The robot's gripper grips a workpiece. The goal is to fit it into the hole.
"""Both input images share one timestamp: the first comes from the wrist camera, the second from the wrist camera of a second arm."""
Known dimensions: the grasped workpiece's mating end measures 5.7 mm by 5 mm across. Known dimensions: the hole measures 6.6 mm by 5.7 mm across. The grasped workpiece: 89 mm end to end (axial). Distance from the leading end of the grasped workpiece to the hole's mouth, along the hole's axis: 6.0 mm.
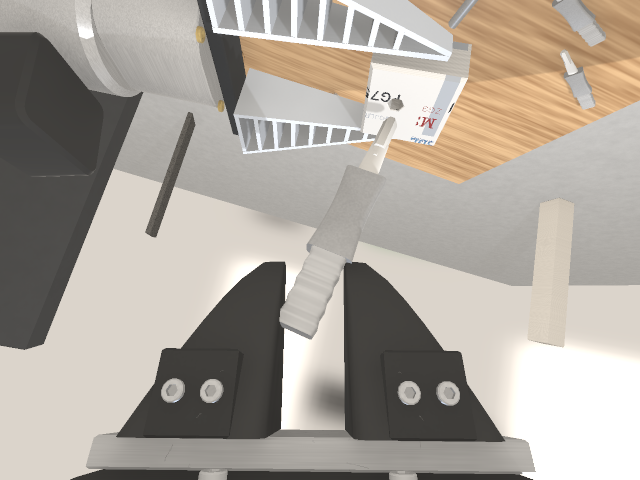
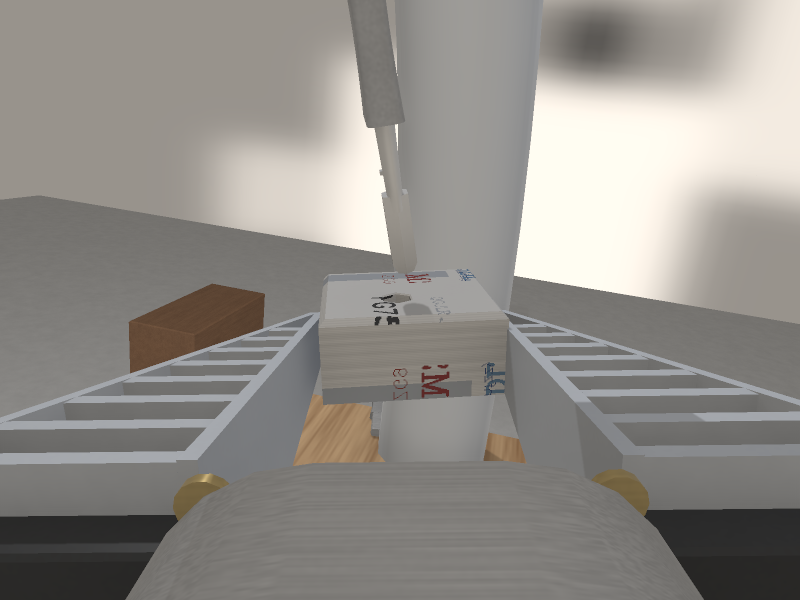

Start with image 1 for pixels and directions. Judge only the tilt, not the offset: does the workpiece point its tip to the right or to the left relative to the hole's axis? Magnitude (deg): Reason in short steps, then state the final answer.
Tip at (391, 120)
50 mm back along its center line: (345, 219)
If it were straight, that would be at (367, 236)
The difference has a component of 24.3 px to the left
At about 3.02 px/mm, that's 24.3 / 3.02 = 8.0 mm
Its back end leans asin(8.0 / 50) = 9° that way, so its tip points to the right
Final answer: 9 degrees right
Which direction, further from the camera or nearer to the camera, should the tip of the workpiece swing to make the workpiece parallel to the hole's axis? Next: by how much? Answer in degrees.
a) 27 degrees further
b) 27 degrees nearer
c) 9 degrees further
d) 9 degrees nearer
d
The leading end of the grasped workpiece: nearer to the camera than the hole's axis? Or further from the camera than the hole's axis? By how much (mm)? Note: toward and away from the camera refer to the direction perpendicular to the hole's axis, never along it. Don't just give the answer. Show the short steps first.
Image 1: tip at (391, 120), hole at (395, 105)
Image 2: tip at (405, 270), hole at (397, 297)
Let g be the gap along the axis, d the offset away from image 1's camera, and s the offset to the right in image 1
s ≈ -0.2 mm
In image 1 it looks 5.6 mm out along the axis: 0.72 g + 0.7 d = 5.6
In image 2 it looks 1.9 mm across the axis (right is positive): 0.99 d - 0.14 s = 1.9
Solving: g = 5.9 mm, d = 1.9 mm
Final answer: 1.9 mm further
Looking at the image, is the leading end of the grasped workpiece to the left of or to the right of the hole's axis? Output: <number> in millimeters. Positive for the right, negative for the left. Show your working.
Tip at (391, 120), hole at (395, 105)
Gap along the axis ≈ 6.0 mm
Pushed straight in, it lands at (394, 108)
Its miss has a component of 0.4 px to the left
Scale that way ≈ 2.55 px/mm
Offset = 0.4 / 2.55 = 0.2 mm
Final answer: -0.2
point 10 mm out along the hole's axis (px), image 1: (391, 125)
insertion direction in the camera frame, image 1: [0.24, -0.91, 0.33]
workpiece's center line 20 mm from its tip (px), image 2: (392, 176)
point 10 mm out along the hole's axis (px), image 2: (396, 251)
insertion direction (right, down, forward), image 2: [0.01, 0.95, 0.32]
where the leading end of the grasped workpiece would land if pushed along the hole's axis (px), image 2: (406, 297)
